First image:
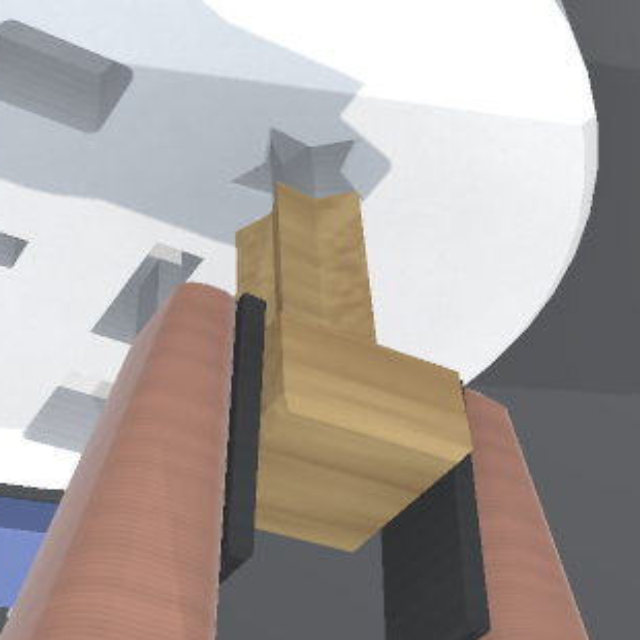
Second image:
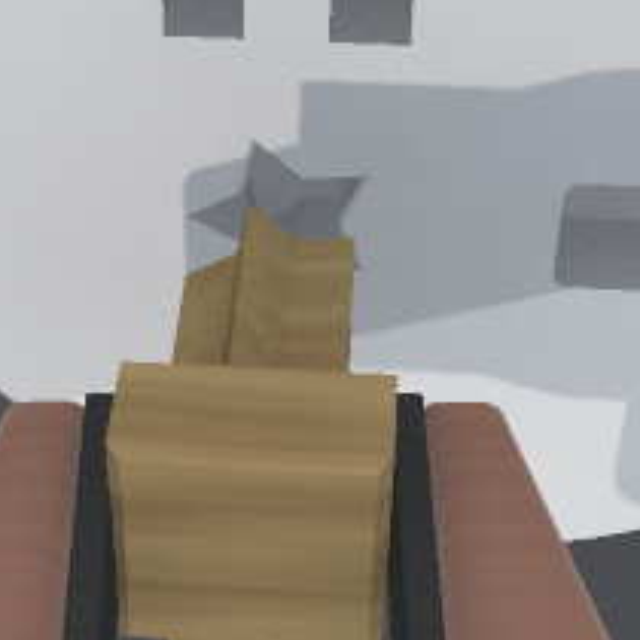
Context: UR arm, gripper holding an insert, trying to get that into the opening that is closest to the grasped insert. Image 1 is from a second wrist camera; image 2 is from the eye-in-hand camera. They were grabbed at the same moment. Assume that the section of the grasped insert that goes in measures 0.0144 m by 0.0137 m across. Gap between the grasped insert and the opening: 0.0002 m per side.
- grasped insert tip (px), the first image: (304, 225)
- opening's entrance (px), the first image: (301, 177)
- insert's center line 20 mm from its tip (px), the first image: (315, 376)
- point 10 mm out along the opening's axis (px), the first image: (305, 242)
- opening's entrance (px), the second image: (284, 224)
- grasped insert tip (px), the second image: (278, 279)
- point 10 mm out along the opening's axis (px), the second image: (276, 297)
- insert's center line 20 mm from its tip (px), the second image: (260, 445)
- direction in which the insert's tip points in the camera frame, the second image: [0.07, -0.71, 0.70]
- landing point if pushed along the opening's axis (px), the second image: (284, 224)
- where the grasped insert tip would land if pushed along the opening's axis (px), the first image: (301, 177)

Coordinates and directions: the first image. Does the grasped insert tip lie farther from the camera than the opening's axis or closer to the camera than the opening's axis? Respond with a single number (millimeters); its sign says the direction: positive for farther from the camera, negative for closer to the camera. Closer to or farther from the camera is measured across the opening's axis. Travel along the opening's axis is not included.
-0.1

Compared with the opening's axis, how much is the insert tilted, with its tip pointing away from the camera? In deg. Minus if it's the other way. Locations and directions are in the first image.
0

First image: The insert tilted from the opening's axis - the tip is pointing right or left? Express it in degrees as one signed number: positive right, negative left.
0
